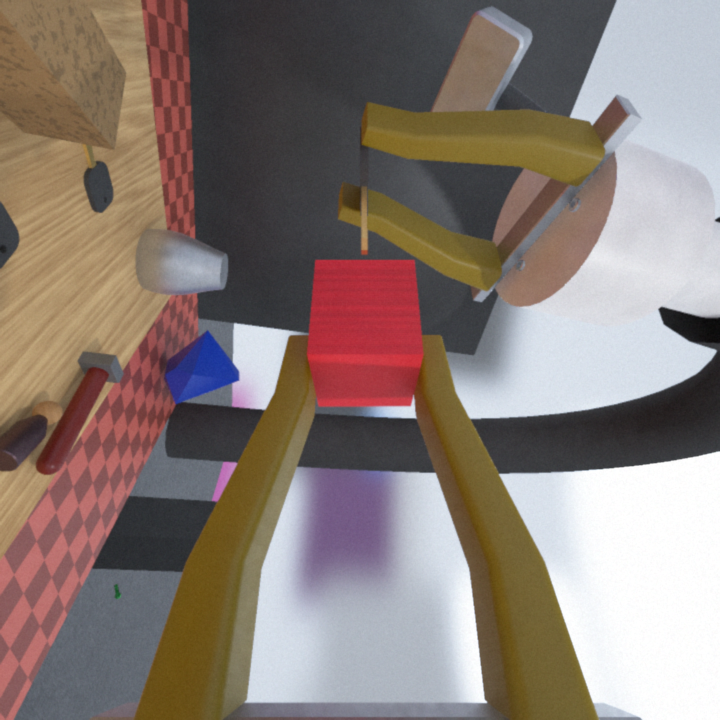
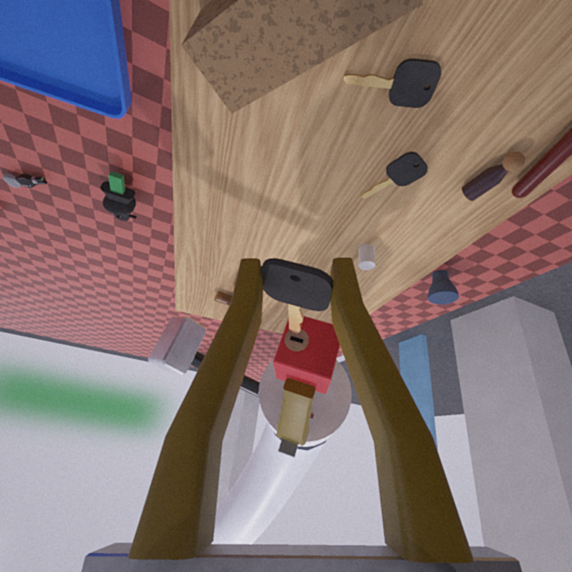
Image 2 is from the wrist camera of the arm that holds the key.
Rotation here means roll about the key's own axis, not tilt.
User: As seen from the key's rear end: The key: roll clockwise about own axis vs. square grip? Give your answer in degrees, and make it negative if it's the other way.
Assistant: 18
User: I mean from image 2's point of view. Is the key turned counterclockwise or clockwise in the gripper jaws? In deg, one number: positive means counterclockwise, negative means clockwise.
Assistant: -18
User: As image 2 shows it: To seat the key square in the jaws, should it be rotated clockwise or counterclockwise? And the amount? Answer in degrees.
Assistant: 18° counterclockwise
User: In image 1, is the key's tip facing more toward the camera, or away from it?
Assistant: toward
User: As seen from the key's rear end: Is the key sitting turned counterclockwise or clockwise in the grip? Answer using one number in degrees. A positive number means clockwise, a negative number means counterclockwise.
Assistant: 18
